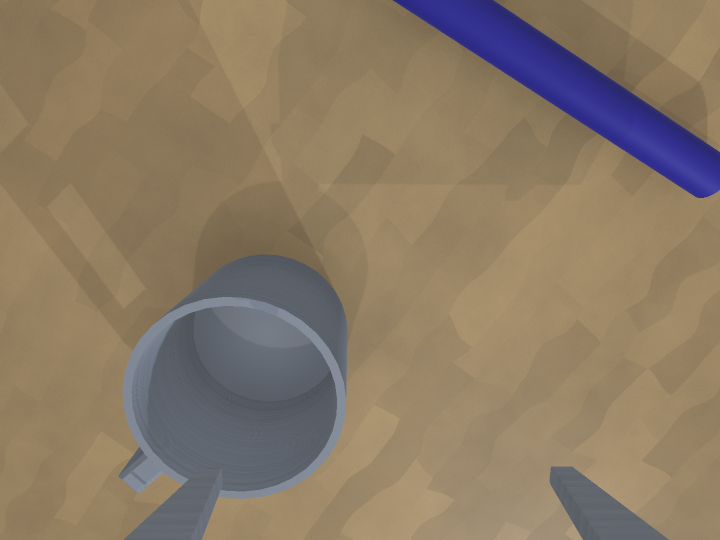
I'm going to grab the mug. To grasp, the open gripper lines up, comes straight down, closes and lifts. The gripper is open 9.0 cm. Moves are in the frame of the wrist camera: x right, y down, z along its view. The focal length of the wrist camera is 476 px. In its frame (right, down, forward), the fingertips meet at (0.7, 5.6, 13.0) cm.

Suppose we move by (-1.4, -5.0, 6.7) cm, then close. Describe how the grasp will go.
A finger hits the mug on the way in.

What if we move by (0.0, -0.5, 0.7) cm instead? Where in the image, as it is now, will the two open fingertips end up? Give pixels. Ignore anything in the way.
(228, 448) and (541, 446)

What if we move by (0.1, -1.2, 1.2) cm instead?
(235, 418) and (536, 417)

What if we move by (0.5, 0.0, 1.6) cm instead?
(253, 453) and (545, 451)
